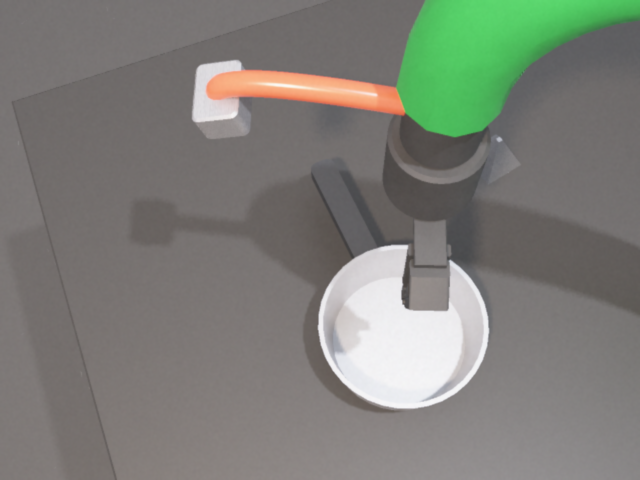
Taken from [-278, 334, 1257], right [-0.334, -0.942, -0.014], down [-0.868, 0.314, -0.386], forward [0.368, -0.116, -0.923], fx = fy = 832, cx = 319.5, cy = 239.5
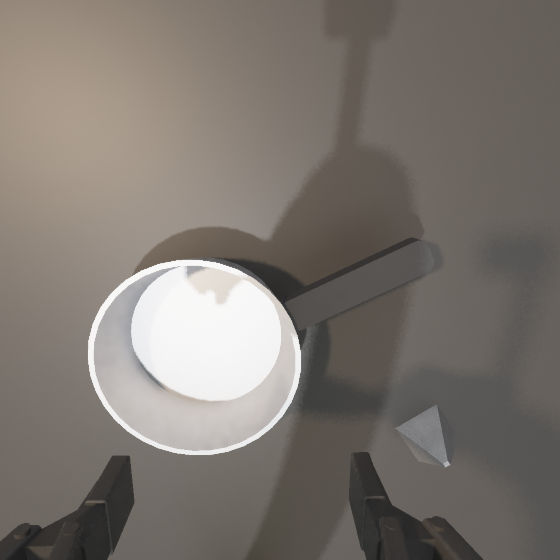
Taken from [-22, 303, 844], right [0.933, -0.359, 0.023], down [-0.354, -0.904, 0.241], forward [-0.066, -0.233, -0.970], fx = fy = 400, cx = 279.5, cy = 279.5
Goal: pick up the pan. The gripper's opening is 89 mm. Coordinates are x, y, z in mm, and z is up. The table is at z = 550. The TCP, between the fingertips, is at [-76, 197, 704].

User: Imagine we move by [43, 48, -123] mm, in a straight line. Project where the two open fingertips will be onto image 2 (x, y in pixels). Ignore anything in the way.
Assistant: [219, 269] and [351, 269]

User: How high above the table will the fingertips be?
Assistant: 30 mm

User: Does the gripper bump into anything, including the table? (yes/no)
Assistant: yes

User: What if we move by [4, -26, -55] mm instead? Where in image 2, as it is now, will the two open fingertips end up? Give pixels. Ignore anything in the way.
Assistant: [193, 442] and [352, 440]

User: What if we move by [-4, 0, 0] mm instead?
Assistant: [124, 482] and [341, 479]

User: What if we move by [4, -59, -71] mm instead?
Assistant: [220, 468] and [364, 466]

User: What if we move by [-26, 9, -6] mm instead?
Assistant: [72, 472] and [282, 469]
